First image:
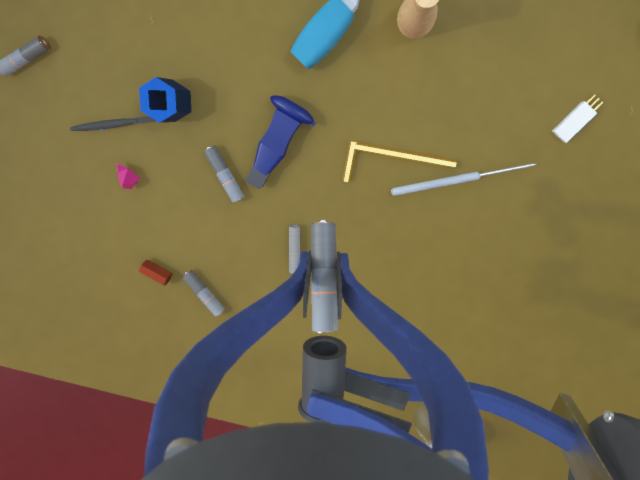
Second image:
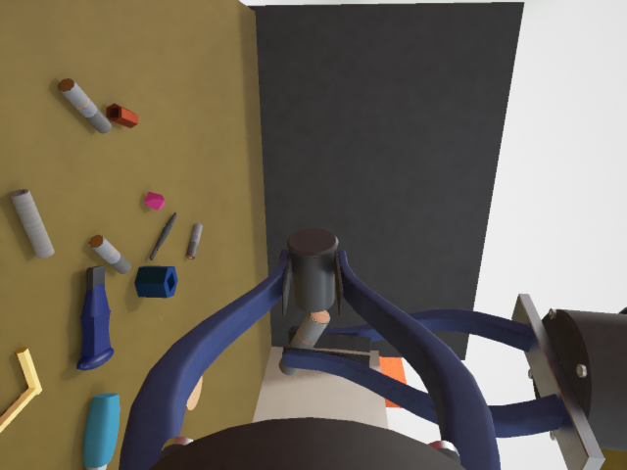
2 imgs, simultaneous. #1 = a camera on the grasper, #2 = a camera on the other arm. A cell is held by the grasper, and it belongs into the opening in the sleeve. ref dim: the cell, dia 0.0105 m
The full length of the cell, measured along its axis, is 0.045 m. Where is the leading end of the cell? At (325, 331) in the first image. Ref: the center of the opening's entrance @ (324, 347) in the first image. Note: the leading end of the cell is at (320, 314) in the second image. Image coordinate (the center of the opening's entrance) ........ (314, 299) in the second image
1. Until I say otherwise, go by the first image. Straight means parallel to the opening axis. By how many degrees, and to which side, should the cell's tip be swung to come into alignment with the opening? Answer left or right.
3 degrees, left
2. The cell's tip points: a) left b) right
b
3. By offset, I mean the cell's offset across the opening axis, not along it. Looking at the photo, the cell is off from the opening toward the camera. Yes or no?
Yes
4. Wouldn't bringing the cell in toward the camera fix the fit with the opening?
No
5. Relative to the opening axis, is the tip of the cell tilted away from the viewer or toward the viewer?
Toward
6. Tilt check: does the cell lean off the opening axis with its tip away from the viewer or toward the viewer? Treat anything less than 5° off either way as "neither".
Toward
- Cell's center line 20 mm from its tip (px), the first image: (324, 281)
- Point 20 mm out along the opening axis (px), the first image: (326, 303)
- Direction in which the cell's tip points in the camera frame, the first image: [0.02, 0.99, -0.11]
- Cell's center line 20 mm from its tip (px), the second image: (304, 340)
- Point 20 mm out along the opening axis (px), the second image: (314, 331)
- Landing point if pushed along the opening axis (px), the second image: (319, 299)
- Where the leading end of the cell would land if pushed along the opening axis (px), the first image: (324, 350)
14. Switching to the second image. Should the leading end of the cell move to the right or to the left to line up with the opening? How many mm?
3 mm left
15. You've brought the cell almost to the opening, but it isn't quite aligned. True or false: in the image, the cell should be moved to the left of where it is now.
True
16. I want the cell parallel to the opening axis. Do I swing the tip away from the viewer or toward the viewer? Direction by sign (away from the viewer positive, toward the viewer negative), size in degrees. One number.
+8
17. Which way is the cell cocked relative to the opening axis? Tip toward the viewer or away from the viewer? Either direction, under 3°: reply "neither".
Toward
